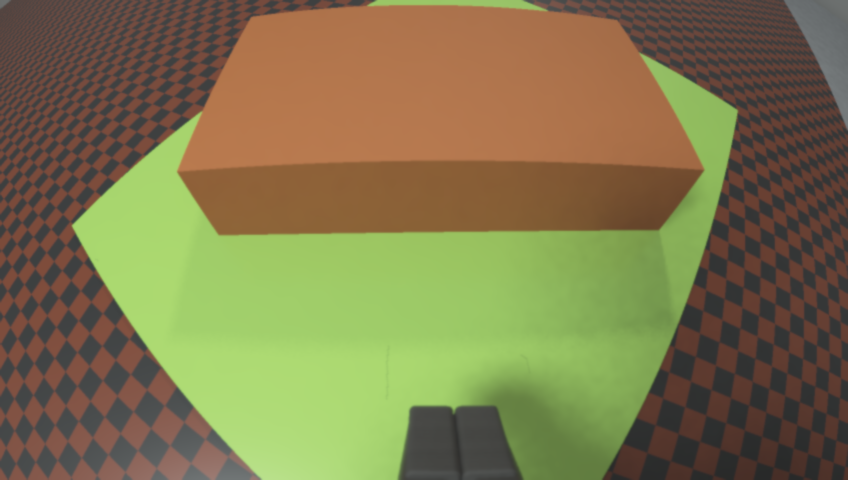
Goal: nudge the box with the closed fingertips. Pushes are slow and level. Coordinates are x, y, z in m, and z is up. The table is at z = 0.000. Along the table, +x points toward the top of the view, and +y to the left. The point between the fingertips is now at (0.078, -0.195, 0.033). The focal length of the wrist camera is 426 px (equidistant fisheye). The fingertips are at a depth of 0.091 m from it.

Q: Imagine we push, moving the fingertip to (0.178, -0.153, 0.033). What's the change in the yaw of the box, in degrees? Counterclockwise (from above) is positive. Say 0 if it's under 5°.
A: -16

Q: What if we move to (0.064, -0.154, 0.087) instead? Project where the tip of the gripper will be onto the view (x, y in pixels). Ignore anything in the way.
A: (137, 466)

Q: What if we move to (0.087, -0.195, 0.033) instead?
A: (451, 392)

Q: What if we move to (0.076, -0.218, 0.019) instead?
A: (533, 438)

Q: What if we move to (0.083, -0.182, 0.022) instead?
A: (396, 415)

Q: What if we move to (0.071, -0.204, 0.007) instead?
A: (476, 460)

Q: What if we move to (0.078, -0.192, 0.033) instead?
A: (437, 429)
